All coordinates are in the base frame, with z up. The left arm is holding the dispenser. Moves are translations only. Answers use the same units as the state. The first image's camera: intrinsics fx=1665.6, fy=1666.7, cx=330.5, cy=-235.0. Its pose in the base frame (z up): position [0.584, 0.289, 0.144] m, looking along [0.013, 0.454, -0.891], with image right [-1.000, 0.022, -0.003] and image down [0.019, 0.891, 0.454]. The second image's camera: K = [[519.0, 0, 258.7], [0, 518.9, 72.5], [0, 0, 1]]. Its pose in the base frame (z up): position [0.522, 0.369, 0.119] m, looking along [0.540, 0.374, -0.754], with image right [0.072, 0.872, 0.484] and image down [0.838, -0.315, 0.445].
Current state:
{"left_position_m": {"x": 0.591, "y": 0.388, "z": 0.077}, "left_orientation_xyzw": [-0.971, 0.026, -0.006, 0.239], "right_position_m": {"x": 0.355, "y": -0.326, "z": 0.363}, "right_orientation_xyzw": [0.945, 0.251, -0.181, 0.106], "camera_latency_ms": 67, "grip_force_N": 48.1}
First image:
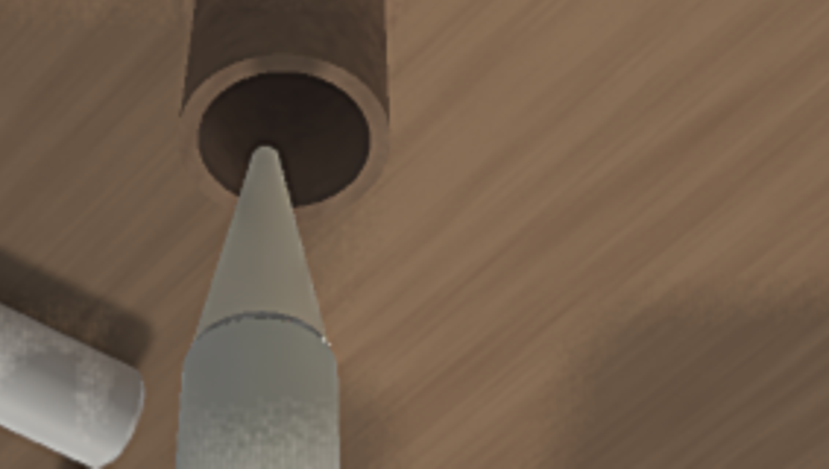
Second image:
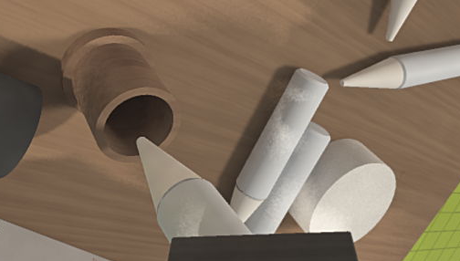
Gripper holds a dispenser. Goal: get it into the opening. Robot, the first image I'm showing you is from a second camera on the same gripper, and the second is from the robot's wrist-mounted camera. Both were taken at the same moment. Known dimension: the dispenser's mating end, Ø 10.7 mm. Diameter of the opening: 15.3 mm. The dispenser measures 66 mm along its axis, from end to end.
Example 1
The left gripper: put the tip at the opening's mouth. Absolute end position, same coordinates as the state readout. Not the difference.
{"x": 0.589, "y": 0.389, "z": 0.074}
